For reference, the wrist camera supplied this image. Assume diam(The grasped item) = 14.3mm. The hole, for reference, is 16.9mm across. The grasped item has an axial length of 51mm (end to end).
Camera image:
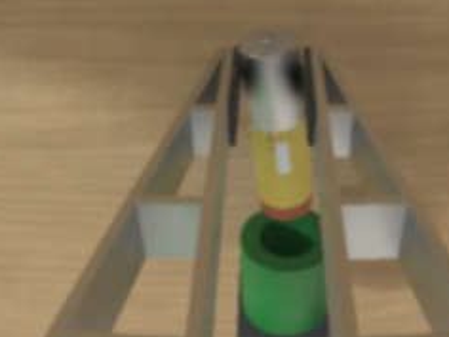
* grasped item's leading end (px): (286, 202)
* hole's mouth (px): (287, 236)
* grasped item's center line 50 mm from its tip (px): (268, 40)
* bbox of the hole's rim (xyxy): [258, 217, 316, 257]
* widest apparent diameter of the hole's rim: 58 px
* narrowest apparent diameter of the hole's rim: 41 px
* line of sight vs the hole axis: 44.5°
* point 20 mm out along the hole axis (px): (288, 184)
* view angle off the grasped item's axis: 46.8°
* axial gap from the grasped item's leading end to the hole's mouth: 15.3 mm
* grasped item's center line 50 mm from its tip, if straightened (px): (290, 38)
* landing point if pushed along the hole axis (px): (286, 241)

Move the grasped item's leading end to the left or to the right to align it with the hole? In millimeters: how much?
right, 0.4 mm

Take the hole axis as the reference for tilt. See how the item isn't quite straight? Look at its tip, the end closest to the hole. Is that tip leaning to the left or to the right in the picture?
Right
